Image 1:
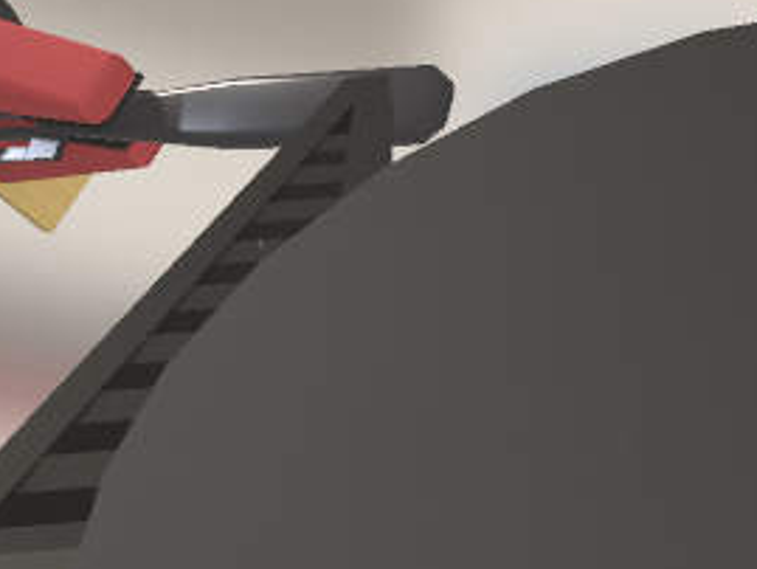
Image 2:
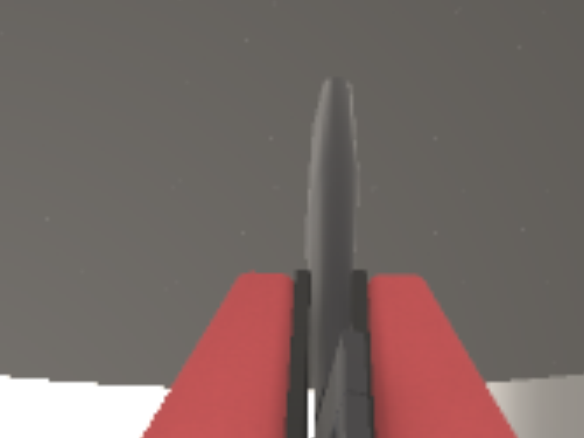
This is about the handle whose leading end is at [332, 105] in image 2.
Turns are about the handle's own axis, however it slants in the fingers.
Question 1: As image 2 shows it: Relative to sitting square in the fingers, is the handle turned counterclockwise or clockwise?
Clockwise
